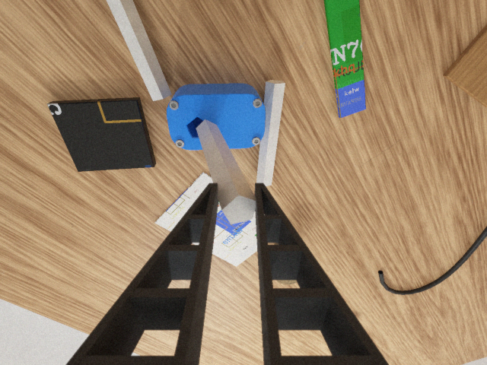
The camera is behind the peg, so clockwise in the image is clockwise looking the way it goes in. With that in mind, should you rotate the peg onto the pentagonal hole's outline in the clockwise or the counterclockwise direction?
Rotate it in the clockwise direction.

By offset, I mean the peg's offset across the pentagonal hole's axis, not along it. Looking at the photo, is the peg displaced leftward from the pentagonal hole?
No

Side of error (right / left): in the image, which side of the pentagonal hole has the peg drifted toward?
Right

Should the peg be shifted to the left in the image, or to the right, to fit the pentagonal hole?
It should be shifted to the left.

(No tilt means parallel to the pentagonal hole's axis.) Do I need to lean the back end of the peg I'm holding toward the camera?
No.

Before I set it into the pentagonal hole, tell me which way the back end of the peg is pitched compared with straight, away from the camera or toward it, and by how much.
Toward the camera by 3.0°

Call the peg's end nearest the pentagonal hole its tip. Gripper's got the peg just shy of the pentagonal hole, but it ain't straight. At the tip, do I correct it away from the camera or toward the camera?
Toward

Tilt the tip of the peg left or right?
Right
